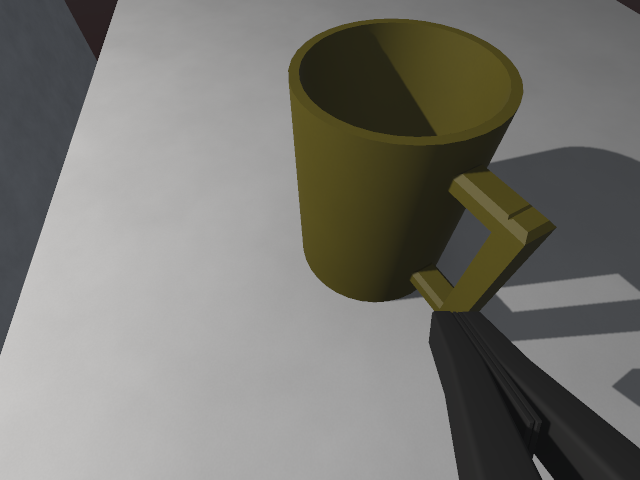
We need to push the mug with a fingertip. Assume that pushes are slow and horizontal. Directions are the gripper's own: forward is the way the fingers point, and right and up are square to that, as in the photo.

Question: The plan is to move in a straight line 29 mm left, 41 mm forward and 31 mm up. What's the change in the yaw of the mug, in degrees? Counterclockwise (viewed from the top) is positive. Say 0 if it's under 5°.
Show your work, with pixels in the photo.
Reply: The push goes from (454, 328) to (337, 182).
In the photo, it goes mostly up.
The center of mass is at (387, 196). Projected to the push's height, it's at (400, 142).
The push's line passes left of the center of mass.
Pushing up, left of the center of mass, turns it clockwise.
Answer: -15
